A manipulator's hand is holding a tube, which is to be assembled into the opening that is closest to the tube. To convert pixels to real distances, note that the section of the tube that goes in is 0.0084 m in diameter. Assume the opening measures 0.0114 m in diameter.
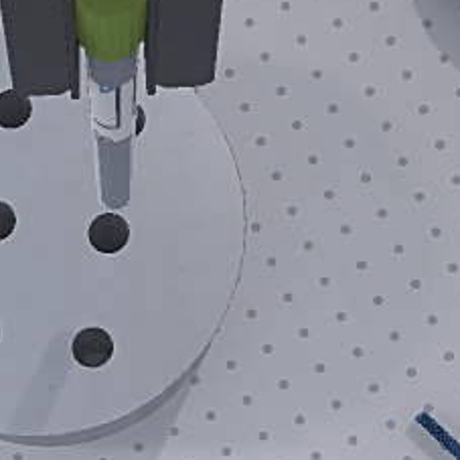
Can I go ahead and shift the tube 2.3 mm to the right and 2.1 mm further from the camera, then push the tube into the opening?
No. That move goes the wrong way. Move the tube 2.3 mm to the left and 2.1 mm further from the camera. Then guide it straight in.
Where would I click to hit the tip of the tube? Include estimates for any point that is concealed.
(115, 197)
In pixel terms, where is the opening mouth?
(108, 233)
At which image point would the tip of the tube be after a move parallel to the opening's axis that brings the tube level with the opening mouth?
(117, 239)
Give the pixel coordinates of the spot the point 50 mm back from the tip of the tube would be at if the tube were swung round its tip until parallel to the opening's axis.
(108, 56)
